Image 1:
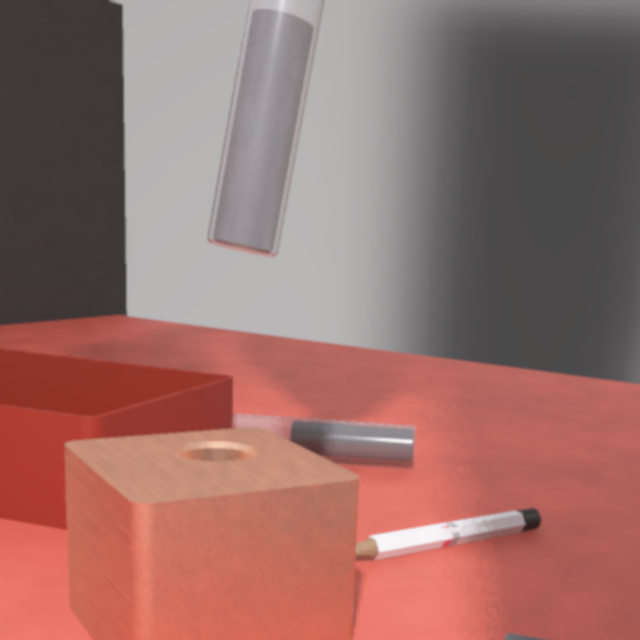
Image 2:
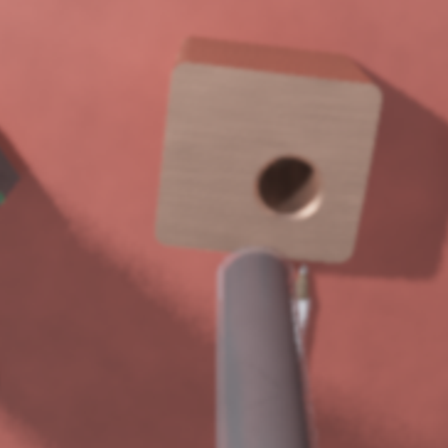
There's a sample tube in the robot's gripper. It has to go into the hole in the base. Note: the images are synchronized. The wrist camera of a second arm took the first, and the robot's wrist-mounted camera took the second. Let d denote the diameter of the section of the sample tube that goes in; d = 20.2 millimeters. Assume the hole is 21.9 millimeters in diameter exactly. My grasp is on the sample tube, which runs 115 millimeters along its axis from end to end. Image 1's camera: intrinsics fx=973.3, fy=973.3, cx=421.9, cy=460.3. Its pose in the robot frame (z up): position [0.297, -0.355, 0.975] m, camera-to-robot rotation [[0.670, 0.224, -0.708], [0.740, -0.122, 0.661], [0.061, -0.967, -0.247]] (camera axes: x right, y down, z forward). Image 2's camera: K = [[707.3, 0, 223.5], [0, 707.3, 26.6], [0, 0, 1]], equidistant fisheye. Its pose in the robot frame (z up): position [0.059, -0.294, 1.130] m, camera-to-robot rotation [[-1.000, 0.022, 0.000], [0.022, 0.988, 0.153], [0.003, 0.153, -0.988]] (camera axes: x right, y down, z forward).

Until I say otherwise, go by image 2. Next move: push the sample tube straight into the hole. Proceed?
No. Tilt the sample tube's back end 11 degrees towards the camera, pivoting on its leading end. Move the sample tube 14.2 mm right and 3.1 mm away from the camera. Then push it straight in.
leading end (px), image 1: (241, 250)
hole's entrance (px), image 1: (216, 451)
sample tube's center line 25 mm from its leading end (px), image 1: (257, 161)
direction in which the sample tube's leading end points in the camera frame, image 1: [-0.20, 0.97, 0.12]
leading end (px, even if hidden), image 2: (255, 272)
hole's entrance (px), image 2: (289, 188)
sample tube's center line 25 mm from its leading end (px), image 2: (260, 338)
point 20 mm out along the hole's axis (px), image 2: (294, 211)
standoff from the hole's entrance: 62.6 mm
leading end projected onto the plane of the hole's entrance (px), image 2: (247, 187)
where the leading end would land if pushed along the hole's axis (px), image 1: (238, 461)
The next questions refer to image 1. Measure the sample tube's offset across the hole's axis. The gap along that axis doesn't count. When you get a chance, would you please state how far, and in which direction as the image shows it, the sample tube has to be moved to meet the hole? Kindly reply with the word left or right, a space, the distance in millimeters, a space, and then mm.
left 6.7 mm
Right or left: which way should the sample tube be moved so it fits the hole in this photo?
left
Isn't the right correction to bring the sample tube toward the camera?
No
